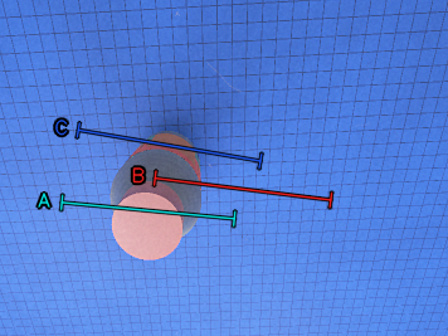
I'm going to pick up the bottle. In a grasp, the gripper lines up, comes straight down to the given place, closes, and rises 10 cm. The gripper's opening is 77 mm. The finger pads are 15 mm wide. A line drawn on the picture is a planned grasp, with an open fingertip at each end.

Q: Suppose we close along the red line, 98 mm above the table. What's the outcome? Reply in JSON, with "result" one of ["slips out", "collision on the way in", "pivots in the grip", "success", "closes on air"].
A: {"result": "collision on the way in"}
